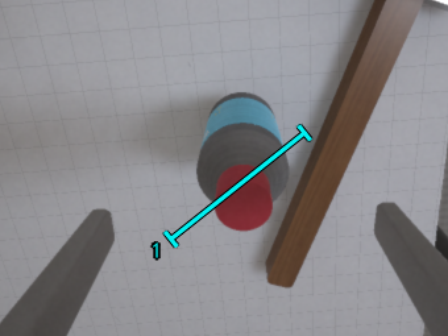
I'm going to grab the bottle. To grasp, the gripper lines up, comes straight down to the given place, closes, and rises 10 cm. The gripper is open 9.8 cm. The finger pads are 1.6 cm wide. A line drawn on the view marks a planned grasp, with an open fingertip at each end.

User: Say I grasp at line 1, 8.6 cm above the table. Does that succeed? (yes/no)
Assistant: yes
